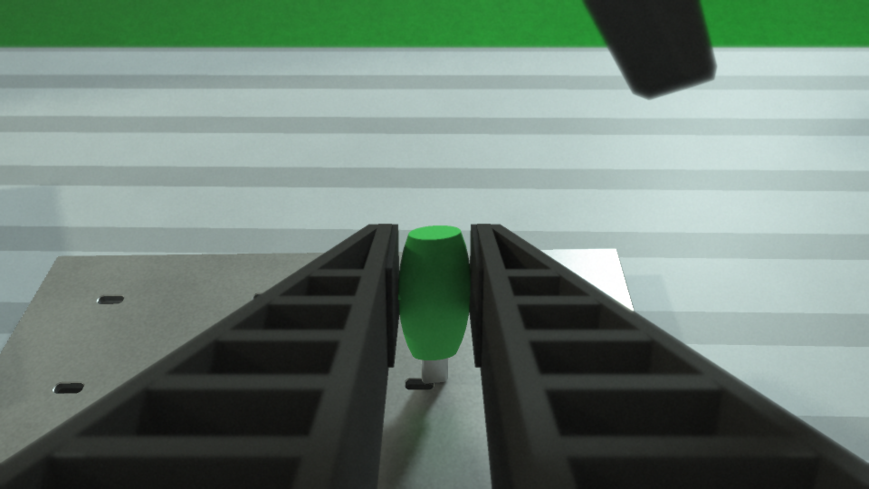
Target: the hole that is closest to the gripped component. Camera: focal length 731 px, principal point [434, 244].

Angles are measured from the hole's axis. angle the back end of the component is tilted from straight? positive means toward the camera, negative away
+4°

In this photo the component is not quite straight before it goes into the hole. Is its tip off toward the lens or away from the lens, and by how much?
Away from the lens, 4°

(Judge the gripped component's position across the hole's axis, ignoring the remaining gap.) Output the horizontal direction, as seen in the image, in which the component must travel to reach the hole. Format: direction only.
left

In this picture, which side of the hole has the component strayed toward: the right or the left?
It has strayed toward the right.

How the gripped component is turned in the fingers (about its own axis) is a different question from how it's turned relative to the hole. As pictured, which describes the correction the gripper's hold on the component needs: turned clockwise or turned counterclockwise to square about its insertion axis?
It needs to be turned clockwise.

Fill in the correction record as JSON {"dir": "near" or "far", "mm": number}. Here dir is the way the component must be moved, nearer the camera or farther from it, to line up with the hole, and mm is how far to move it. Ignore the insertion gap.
{"dir": "near", "mm": 1.0}

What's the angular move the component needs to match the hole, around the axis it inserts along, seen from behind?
6 degrees clockwise
